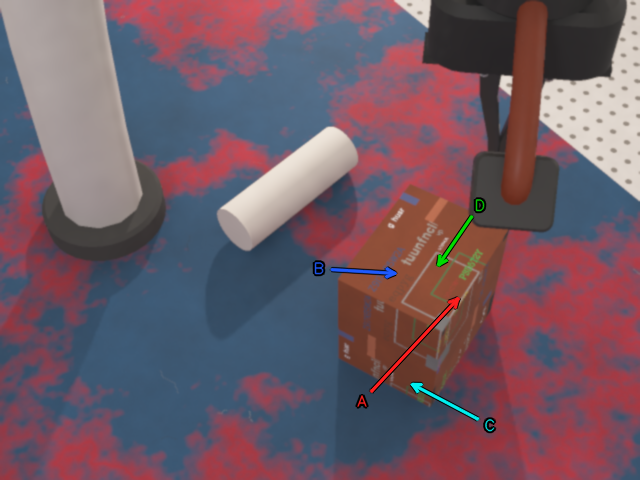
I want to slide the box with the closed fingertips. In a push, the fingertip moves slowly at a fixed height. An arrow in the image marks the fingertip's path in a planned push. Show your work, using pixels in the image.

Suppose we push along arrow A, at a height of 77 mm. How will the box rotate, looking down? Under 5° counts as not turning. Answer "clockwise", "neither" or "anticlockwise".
Center of mass: (420, 295)
Path: (371, 391) to (457, 298)
Looking along the push, its line passes 30 mm right of the center of mass.
Pushing on the right turns it counterclockwise.
Answer: anticlockwise
